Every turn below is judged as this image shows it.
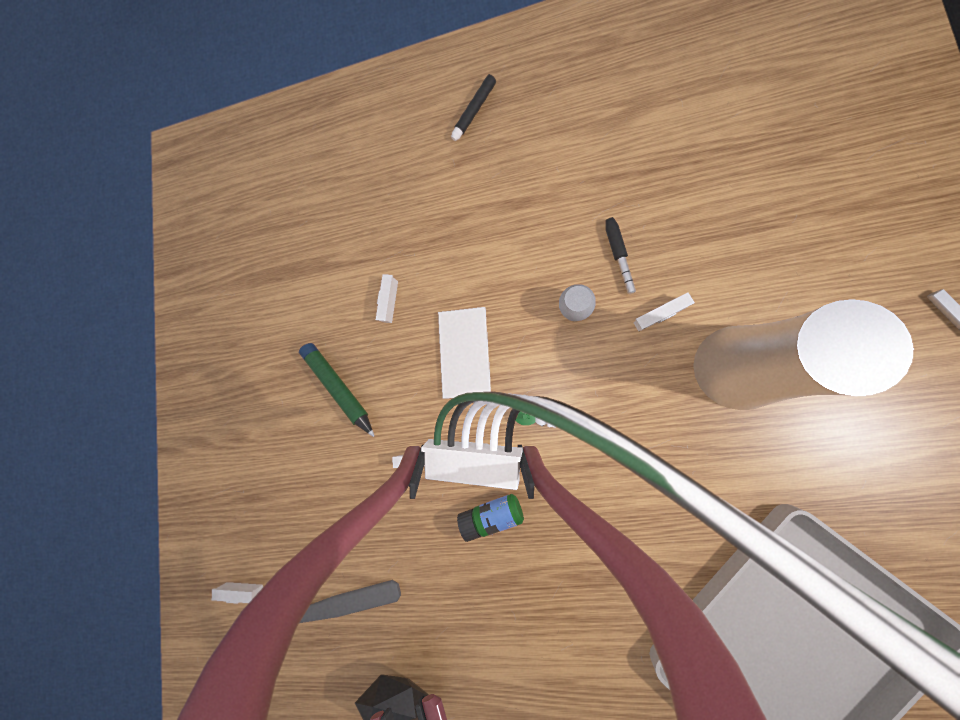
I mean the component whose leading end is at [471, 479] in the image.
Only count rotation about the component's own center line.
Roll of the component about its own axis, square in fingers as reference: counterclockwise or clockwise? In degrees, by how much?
13° clockwise
